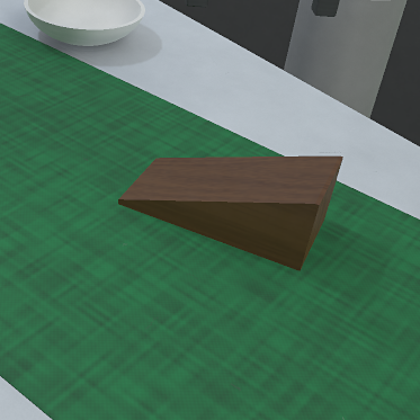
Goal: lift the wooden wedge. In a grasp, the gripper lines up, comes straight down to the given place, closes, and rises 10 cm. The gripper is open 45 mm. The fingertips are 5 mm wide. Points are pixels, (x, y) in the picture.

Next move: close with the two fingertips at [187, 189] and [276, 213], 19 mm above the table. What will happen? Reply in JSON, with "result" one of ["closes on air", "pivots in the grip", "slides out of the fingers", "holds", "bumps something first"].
{"result": "bumps something first"}
